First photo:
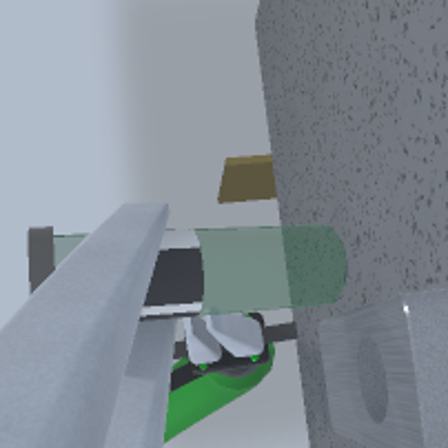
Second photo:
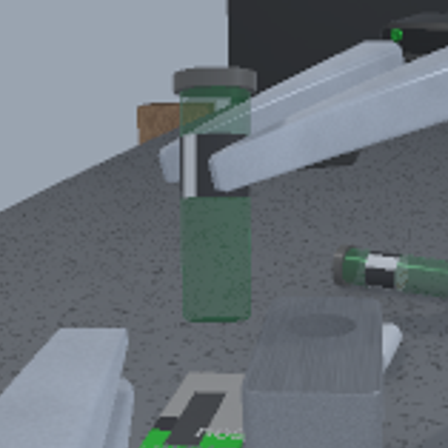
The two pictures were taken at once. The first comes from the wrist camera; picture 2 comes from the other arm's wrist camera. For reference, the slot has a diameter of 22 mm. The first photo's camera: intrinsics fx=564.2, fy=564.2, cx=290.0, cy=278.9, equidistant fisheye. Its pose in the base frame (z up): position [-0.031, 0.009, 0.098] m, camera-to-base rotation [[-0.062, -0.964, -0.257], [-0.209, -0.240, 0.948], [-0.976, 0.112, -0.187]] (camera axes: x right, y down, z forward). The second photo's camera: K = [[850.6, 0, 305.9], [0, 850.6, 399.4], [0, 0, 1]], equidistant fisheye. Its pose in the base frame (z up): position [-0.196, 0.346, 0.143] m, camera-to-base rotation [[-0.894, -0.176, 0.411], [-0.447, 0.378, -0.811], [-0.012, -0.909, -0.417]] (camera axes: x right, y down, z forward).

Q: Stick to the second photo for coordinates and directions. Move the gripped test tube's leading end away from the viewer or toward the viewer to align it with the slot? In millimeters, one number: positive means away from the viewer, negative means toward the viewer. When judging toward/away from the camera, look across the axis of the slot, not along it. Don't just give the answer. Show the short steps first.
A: The second photo: leading end at [217, 319], slot at [320, 325]
The first photo: leading end at [329, 264], slot at [371, 379]
Let g be the gap along the axis, d the offset away from the second photo's camera, and s the offset to the right in the second photo
s ≈ -31.0 mm
In the second photo it looks 2.0 mm out along the axis: 0.94 g + 0.34 d + 0.02 s = 2.0
In the first photo it looks 5.8 mm out along the axis: 0.95 g - 0.3 d - 0.01 s = 5.8
Solving: g = 4.4 mm, d = -4.4 mm
Final answer: 4.4
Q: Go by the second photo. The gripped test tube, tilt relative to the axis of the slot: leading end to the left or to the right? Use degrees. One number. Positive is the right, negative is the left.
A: -1
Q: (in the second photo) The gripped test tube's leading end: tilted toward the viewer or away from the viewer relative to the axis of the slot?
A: Toward
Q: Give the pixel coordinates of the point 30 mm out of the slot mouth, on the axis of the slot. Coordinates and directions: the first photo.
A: [249, 398]
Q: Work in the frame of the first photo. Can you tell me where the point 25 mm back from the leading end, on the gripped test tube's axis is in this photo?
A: [237, 270]
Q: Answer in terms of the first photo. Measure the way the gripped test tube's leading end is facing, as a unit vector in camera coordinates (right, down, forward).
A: [0.91, -0.06, 0.41]
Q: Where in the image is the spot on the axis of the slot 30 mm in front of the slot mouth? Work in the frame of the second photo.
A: [319, 229]
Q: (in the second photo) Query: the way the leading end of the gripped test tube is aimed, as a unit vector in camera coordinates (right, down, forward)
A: [0.01, 0.98, 0.19]
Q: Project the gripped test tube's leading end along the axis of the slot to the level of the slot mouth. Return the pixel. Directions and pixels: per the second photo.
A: [217, 333]
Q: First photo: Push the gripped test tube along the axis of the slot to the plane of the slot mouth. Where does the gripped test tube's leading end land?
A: [345, 262]
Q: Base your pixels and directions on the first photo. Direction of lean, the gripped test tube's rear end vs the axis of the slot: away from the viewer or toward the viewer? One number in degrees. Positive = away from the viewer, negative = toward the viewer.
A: -13
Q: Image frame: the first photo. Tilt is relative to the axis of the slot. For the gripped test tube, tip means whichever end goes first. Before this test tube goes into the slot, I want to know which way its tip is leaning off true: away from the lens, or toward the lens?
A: Away from the lens
